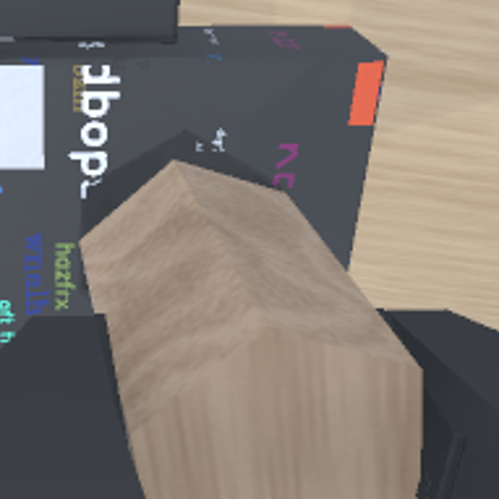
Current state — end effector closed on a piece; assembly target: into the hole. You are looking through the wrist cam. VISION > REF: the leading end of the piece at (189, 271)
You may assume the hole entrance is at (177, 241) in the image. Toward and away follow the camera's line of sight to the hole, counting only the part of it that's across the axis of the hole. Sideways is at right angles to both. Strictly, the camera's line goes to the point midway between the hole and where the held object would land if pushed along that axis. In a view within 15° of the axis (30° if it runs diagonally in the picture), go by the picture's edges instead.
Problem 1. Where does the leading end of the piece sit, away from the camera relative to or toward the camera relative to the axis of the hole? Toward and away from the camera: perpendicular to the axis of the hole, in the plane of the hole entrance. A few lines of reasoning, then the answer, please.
Leading end at (189, 271), hole at (177, 241)
Gap along the axis ≈ 21.6 mm
Pushed straight in, it lands at (166, 204)
Its miss has a component of 38.1 px toward the camera
Scale that way ≈ 6.32 px/mm
Offset = 38.1 / 6.32 = 6.0 mm
Answer: Toward

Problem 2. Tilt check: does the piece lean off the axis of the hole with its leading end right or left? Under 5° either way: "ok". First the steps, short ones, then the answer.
Leading end at (189, 271)
30 mm back along its center line: (251, 403)
If it were straight, that would be at (236, 403)
The difference has a component of 13.9 px right
At about 10.26 px/mm, that's 13.9 / 10.26 = 1.4 mm
Its rear end leans asin(1.4 / 30) = 3° that way, so its leading end points left
Answer: ok

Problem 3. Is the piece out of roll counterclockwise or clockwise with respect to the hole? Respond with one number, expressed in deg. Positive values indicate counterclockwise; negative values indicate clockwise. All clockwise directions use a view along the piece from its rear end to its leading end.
12

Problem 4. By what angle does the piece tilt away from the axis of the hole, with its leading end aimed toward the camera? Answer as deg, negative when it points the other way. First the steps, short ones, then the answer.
If it were straight, the piece would be seen about 28° from end-on
It's seen about 29° from end-on
Its rear end leans 29 - 28 = 1° away from the camera, so its leading end points toward the camera
Answer: 1
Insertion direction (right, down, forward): [-0.04, -0.55, 0.83]
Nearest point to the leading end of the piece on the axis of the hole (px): (202, 310)
